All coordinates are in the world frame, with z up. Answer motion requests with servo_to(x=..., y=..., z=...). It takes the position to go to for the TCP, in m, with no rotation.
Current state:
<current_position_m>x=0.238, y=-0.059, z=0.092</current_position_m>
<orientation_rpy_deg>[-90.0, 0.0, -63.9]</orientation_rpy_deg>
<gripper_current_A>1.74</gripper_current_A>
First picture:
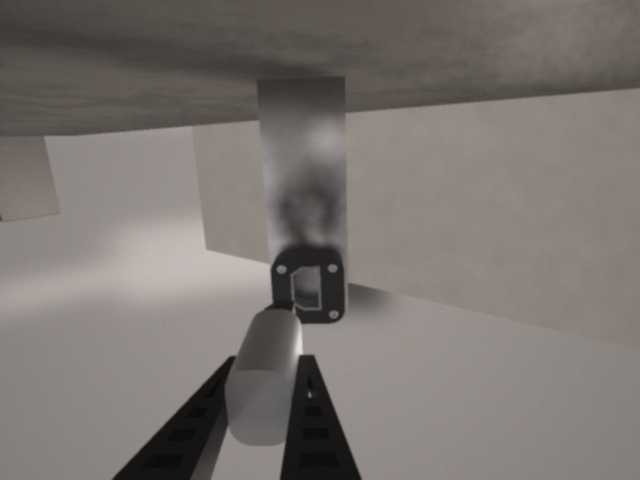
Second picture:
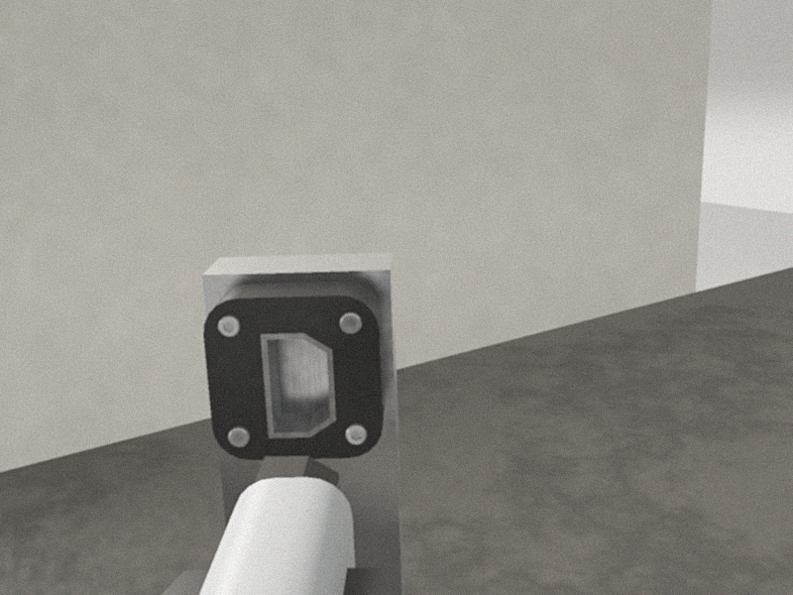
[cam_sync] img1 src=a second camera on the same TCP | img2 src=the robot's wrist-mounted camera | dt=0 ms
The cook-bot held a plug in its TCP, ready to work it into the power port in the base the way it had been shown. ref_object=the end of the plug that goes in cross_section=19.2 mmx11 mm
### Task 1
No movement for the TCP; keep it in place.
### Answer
servo_to(x=0.238, y=-0.059, z=0.092)
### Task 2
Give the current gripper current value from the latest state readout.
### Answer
1.74 A
